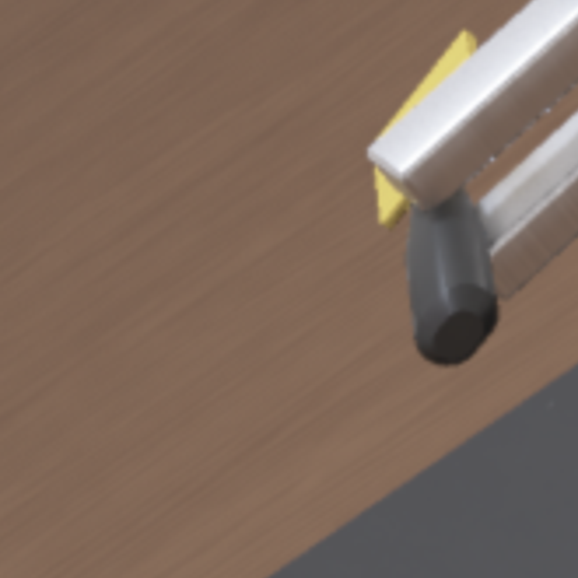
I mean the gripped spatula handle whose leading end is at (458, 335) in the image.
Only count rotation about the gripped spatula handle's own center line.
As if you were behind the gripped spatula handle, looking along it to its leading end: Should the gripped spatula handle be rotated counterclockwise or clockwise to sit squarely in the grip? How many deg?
17 deg counterclockwise
